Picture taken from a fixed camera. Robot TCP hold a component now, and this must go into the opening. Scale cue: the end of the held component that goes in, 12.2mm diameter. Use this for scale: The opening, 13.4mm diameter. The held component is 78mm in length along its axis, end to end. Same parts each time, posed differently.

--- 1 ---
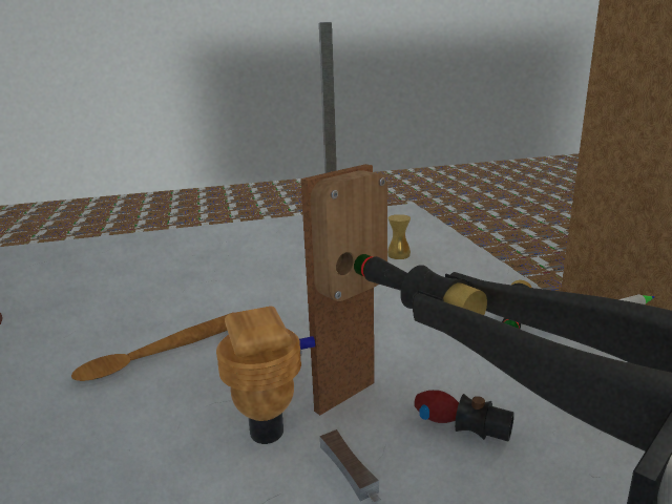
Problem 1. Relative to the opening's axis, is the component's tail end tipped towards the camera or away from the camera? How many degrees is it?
3° towards
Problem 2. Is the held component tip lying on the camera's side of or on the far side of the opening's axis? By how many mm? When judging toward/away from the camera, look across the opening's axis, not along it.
6 mm to the far side
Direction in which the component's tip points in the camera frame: [-0.63, -0.26, 0.73]

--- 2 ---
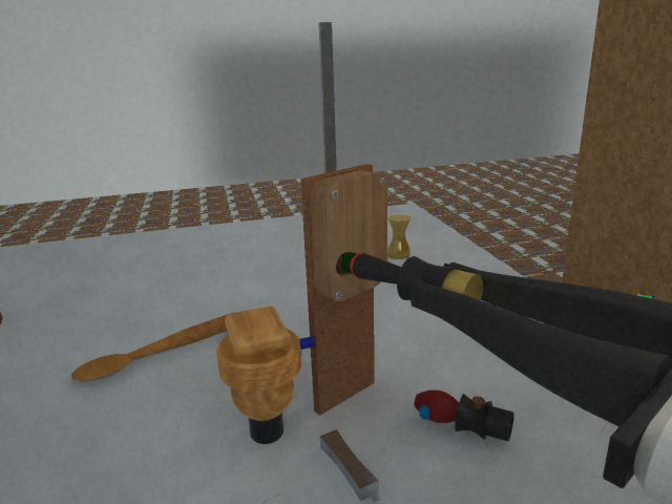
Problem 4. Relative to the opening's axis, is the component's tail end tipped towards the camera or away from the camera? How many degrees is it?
4° away
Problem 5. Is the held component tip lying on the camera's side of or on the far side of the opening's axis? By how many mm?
1 mm to the far side
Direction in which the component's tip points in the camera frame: [-0.74, -0.18, 0.65]

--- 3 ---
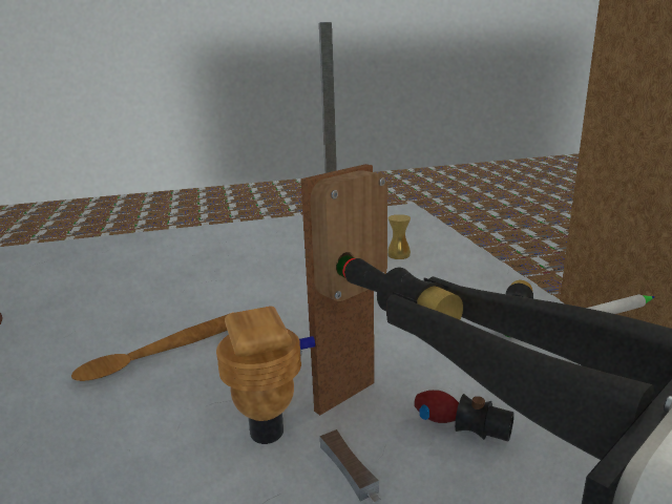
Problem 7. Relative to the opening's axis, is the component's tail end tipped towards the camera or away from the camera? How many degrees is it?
6° towards
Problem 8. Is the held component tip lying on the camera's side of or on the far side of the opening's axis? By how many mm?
3 mm to the camera's side
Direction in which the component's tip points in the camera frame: [-0.58, -0.27, 0.77]

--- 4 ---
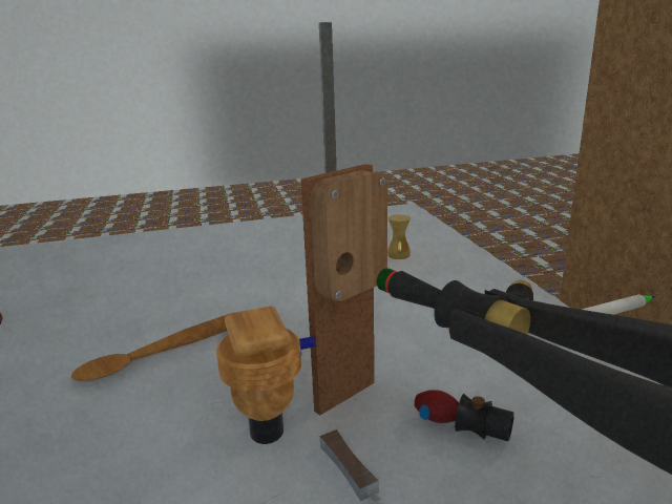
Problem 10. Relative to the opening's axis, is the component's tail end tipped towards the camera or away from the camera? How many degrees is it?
0°
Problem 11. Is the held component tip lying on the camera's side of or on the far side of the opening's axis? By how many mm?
0 mm
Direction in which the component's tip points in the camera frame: [-0.67, -0.25, 0.70]

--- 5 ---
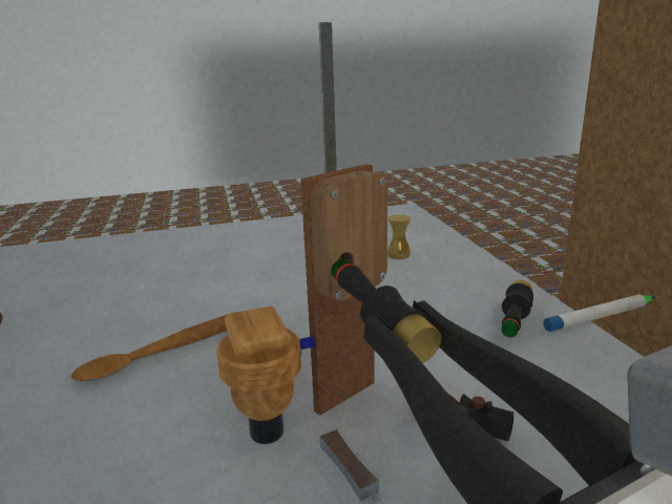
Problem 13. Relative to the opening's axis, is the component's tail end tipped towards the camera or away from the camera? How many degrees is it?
8° towards
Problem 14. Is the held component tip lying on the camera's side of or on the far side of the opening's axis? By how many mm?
5 mm to the camera's side
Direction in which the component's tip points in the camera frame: [-0.47, -0.42, 0.78]

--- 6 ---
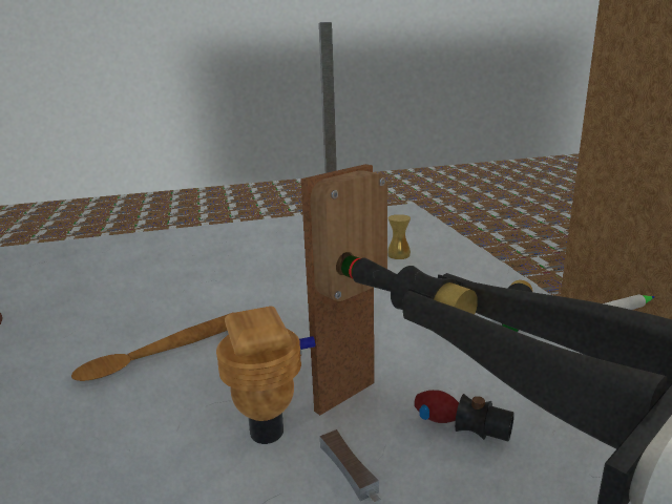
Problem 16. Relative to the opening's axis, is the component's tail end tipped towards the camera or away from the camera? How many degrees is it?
0°
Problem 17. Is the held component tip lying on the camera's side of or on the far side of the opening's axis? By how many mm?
0 mm
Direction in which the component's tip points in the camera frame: [-0.67, -0.25, 0.70]
